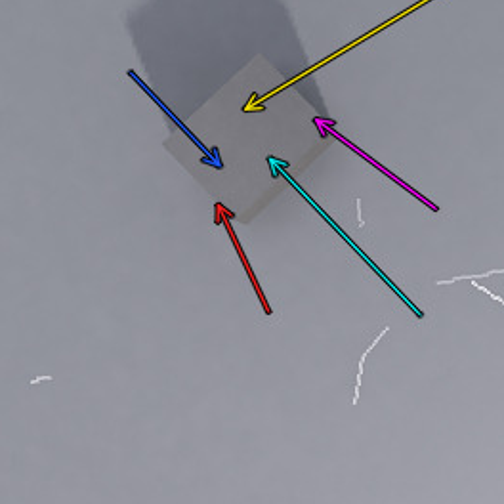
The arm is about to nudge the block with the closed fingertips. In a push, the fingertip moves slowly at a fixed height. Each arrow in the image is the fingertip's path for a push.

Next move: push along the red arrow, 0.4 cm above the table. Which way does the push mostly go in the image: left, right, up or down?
up

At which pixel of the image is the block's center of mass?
(252, 141)

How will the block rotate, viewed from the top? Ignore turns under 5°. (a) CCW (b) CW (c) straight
b
